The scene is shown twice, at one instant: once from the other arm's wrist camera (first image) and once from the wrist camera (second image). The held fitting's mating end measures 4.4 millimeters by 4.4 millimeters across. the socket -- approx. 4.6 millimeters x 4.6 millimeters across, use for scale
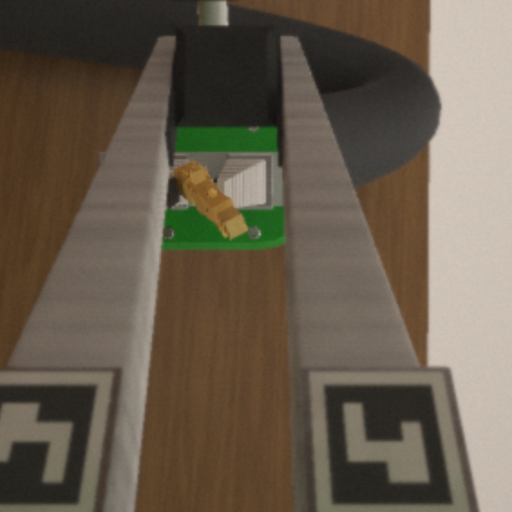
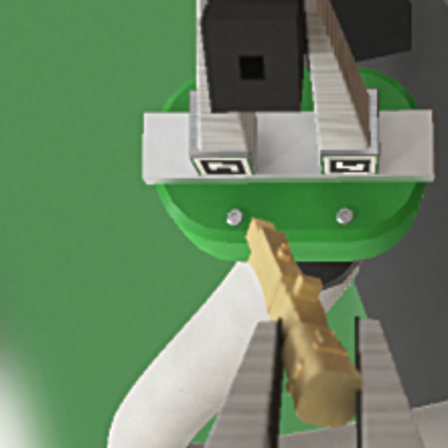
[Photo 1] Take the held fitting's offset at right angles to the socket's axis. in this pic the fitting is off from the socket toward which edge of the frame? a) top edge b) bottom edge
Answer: b
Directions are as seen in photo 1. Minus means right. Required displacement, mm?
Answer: 0.7 mm
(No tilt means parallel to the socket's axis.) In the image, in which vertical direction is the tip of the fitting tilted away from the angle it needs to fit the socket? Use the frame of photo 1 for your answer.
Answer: Down
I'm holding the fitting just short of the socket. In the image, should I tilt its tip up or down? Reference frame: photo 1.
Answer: Up
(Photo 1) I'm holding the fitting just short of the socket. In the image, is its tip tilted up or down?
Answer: Down
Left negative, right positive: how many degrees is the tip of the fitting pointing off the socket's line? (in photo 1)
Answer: 15°
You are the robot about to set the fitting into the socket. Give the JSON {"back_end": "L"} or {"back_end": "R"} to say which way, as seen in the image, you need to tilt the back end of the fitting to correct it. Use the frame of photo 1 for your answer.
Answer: {"back_end": "R"}
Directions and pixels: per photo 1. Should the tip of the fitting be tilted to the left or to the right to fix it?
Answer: The tip should be tilted to the left.
